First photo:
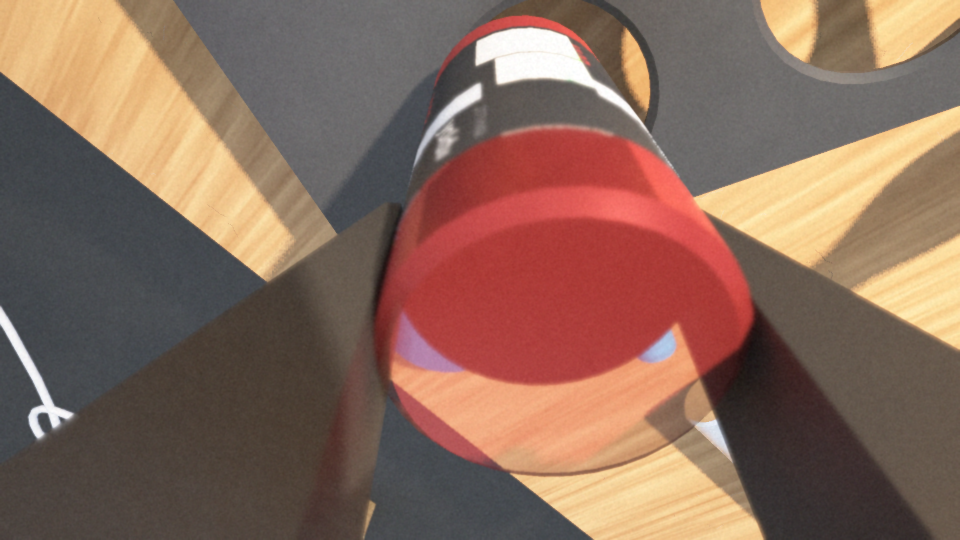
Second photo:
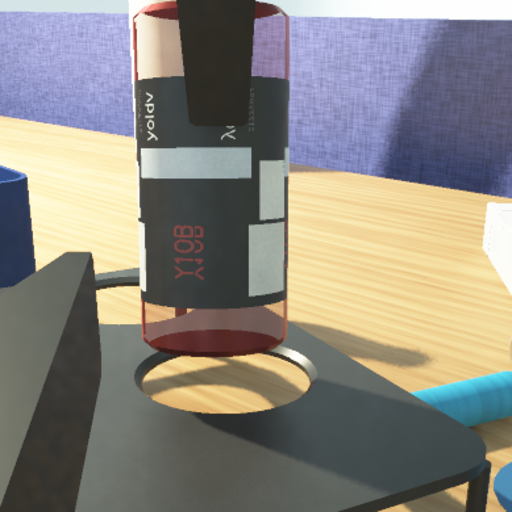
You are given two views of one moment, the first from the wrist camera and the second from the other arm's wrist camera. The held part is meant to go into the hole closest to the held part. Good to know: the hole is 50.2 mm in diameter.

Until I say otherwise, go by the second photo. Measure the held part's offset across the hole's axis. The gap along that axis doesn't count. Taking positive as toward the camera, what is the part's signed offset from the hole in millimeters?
+6.6 mm
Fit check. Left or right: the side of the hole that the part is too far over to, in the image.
Left
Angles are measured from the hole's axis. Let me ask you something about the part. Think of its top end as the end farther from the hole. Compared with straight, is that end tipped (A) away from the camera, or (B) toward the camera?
A
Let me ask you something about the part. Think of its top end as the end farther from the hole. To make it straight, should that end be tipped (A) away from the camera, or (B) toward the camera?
B
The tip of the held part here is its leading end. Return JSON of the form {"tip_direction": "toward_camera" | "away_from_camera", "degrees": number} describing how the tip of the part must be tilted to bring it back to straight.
{"tip_direction": "away_from_camera", "degrees": 10}
